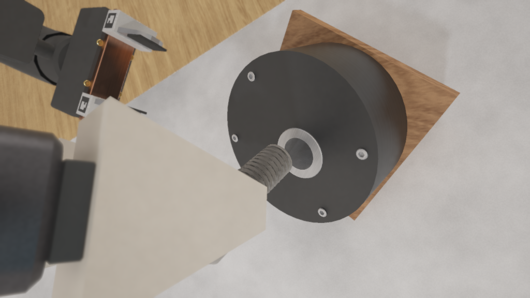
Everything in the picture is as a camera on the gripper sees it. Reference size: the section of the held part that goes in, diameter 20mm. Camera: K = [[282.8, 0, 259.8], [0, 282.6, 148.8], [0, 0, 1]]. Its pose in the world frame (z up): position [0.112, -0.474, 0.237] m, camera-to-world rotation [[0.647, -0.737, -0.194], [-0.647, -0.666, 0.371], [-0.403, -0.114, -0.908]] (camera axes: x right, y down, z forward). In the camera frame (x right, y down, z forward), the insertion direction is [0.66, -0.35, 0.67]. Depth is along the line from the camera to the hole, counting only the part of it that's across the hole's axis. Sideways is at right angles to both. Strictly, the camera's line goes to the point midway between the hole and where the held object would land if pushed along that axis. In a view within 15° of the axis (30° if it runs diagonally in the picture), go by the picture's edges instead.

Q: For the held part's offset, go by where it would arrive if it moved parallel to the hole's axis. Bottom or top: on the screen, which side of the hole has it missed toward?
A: top

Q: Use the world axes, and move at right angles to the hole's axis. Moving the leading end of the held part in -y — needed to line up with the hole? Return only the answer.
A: Yes

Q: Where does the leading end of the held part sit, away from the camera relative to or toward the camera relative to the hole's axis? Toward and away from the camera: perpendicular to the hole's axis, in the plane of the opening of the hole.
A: Away

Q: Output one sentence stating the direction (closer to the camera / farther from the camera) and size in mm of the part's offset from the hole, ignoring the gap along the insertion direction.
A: The part is 3.1 mm farther from the camera.

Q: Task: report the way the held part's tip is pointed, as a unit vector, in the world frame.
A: [0.62, 0.17, -0.76]

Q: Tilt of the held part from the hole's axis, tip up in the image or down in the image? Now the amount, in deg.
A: Up, 8°

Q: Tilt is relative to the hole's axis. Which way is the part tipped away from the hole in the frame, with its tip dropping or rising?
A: rising

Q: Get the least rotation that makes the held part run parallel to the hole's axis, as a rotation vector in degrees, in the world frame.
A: [-6, 5, -4]
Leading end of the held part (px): (278, 158)
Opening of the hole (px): (298, 154)
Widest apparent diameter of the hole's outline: 34 px
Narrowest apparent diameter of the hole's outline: 25 px
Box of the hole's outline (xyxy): [284, 137, 313, 169]
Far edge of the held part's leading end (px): (270, 163)
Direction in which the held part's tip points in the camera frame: [0.60, -0.49, 0.63]
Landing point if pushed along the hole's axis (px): (291, 150)
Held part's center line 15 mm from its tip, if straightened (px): (261, 168)
